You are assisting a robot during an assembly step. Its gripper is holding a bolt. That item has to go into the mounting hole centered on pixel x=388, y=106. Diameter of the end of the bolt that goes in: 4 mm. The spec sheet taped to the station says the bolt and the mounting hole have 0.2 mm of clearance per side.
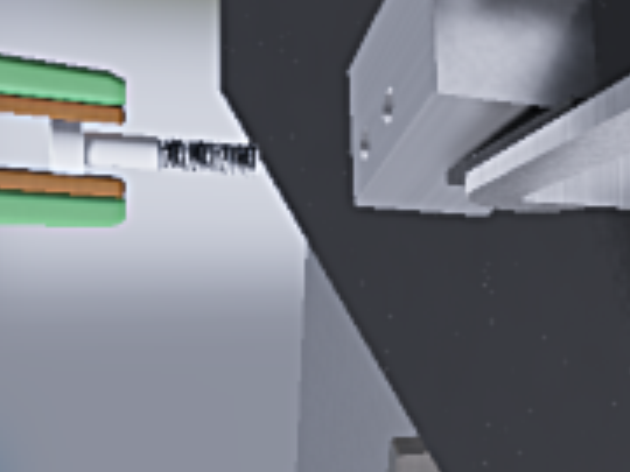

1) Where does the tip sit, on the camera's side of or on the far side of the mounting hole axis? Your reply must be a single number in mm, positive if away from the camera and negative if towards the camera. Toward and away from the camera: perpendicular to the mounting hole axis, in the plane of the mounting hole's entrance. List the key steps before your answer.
Tip at x=256, y=160, mounting hole at x=388, y=106
Gap along the axis ≈ 15.6 mm
Pushed straight in, it lands at x=378, y=171
Its miss has a component of 5.6 px away from the camera
Scale that way ≈ 2.07 px/mm
Offset = 5.6 / 2.07 = 2.7 mm
Answer: 2.7
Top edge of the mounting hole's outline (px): x=389, y=88
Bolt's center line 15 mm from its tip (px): x=126, y=151
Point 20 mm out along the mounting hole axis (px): x=223, y=87
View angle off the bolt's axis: 82 degrees
